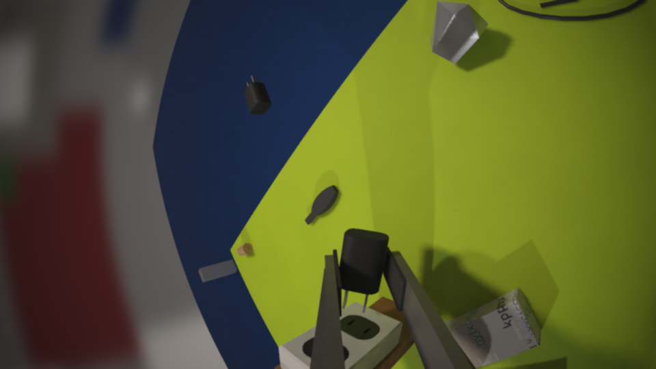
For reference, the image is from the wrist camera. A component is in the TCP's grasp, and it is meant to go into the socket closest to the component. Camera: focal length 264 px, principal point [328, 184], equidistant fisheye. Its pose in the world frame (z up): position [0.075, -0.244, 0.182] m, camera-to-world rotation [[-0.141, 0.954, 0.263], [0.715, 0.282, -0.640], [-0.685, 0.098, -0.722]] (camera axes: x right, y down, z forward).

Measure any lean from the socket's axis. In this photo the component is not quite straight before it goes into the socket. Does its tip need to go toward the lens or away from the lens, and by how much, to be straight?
Away from the lens, 7°
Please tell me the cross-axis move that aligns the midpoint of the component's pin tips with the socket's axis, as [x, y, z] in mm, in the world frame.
[-0.8, 5.3, 0.0]
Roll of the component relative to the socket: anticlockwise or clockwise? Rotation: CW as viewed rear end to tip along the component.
Anticlockwise
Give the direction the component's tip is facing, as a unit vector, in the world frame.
[0.98, 0.15, 0.15]
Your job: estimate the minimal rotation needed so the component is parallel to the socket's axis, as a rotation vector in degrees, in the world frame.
[-1, 8, 0]
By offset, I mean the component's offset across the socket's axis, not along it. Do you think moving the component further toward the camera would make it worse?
No
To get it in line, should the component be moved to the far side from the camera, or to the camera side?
To the camera side, 3.0 mm.
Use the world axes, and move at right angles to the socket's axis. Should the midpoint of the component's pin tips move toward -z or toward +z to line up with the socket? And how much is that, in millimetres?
0.0 mm
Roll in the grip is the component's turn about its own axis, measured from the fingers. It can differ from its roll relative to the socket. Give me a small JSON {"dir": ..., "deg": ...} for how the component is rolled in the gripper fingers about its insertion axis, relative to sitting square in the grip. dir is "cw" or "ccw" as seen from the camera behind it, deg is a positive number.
{"dir": "cw", "deg": 16}
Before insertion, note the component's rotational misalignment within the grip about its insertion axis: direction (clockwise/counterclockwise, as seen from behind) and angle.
Clockwise, 16°
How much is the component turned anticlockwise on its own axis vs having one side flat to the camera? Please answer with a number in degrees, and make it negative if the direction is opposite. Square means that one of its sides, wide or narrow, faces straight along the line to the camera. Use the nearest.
-4
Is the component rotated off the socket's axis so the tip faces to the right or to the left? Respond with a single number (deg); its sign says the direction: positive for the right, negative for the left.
-5
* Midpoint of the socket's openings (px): [359, 326]
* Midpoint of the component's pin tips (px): [354, 308]
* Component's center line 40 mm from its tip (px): [364, 249]
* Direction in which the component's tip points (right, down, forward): [-0.13, 0.99, 0.05]
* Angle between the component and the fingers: 100 deg
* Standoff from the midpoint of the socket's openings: 11.9 mm
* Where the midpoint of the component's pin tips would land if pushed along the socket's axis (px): [352, 323]
